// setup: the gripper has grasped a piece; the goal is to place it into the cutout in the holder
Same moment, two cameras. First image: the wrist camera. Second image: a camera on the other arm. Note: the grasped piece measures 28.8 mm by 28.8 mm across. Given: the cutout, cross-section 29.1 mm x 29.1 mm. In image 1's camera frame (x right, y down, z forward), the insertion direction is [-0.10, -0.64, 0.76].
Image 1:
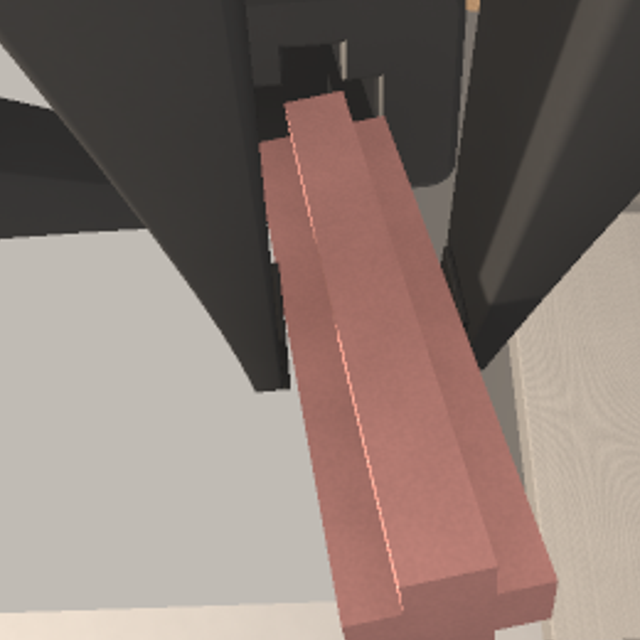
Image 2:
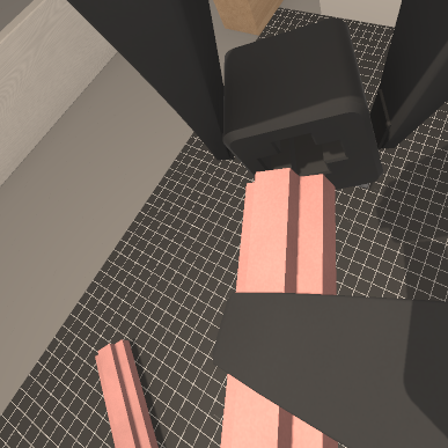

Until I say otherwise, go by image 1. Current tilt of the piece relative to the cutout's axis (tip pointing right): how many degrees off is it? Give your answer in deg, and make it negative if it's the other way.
-2
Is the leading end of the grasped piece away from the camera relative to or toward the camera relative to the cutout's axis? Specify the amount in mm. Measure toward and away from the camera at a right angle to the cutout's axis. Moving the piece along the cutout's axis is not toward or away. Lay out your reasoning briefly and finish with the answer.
Image 1: tip at (322, 153), cutout at (315, 111)
Image 2: tip at (290, 185), cutout at (303, 158)
Let g be the gap along the axis, d the offset away from image 1's camera, and s the offset to the right in image 1
s ≈ -0.3 mm
In image 1 it looks 9.2 mm out along the axis: 0.42 g + 0.91 d = 9.2
In image 2 it looks 8.8 mm out along the axis: 0.87 g + 0.18 d + 0.46 s = 8.8
Solving: g = 9.0 mm, d = 5.9 mm
So: 5.9 mm away
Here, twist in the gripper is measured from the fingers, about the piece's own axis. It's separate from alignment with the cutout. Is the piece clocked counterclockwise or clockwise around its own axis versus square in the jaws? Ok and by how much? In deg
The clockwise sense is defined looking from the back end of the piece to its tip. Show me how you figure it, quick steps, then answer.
Across its tip, its midline runs from (259, 167) to (386, 139)
Square in the fingers, that would run from (258, 161) to (386, 145)
So it's rolled about 6° counterclockwise
So: 6 degrees counterclockwise
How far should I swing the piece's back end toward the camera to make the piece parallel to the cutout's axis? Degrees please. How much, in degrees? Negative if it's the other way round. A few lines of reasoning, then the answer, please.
If it were straight, the piece would be seen about 28° from end-on
It's seen about 36° from end-on
Its back end leans 36 - 28 = 8° away from the camera, so its tip points toward the camera
So: 8
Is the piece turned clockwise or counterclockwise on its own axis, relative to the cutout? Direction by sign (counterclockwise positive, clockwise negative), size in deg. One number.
7
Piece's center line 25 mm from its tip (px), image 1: (342, 226)
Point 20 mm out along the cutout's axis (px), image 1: (324, 152)
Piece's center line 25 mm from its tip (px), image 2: (287, 257)
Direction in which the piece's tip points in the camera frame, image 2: [0.06, -0.88, 0.46]
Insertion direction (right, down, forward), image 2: [-0.06, -0.83, 0.55]
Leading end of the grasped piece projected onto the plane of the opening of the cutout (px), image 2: (288, 162)
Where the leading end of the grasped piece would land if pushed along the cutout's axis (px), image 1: (318, 135)
